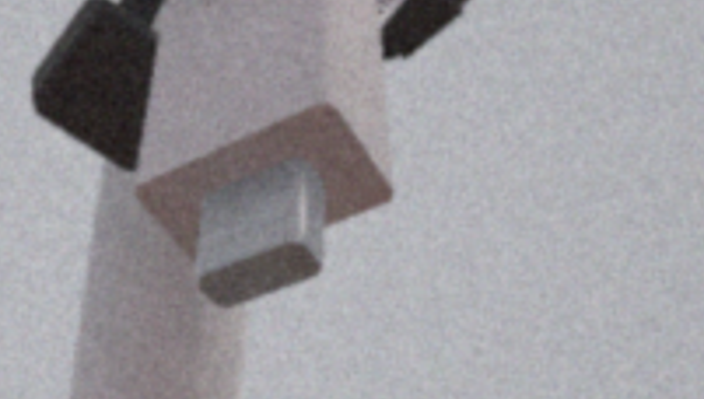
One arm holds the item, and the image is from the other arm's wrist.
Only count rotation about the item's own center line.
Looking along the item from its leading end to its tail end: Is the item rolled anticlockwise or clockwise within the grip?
Clockwise
